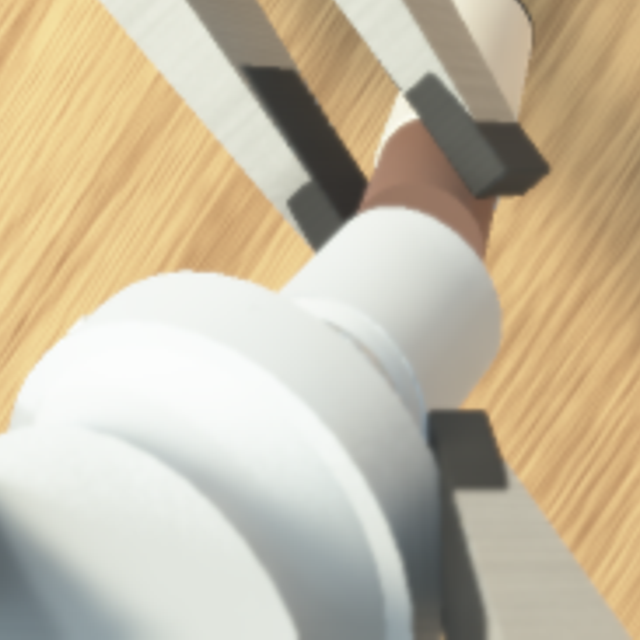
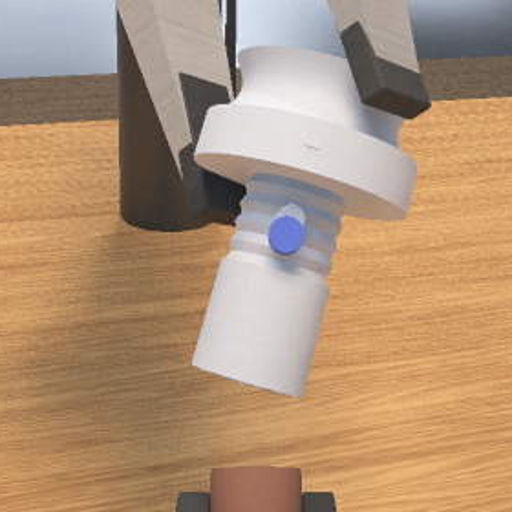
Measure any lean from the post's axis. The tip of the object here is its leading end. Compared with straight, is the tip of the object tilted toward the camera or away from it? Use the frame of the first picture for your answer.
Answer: The tip is tilted 9° toward the camera.
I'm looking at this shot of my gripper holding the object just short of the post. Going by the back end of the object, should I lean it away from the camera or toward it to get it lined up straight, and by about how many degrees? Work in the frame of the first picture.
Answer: Toward the camera, 9°
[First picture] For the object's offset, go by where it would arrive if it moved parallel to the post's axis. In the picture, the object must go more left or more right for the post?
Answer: More left
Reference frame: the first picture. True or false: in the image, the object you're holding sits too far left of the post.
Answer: False
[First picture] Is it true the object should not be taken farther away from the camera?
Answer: No
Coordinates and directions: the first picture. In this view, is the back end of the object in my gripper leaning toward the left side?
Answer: Yes
